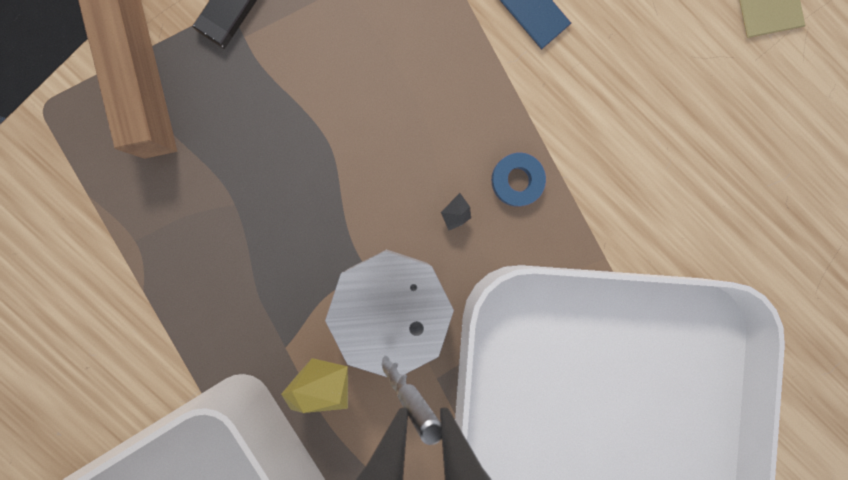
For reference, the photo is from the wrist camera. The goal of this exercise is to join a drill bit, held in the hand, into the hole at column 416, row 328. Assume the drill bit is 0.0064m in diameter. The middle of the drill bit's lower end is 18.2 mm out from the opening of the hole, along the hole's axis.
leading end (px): (387, 362)
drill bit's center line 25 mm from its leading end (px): (399, 380)
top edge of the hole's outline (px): (416, 321)
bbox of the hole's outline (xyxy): [409, 321, 424, 336]
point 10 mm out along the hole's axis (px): (417, 333)
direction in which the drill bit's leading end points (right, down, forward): [-0.24, 0.00, 0.97]
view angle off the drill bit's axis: 18°
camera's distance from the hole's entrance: 21.2 cm
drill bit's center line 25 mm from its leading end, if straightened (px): (386, 381)
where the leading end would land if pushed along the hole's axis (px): (388, 351)
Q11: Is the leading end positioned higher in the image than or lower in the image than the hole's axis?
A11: lower
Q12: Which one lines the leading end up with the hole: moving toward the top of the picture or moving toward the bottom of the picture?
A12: up
